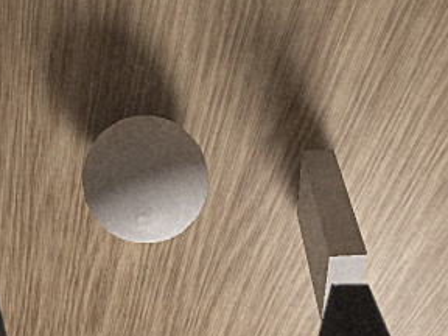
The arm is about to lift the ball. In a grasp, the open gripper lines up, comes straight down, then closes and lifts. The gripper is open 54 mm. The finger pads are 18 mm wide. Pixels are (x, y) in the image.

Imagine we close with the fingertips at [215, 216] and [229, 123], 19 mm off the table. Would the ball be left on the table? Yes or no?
Yes
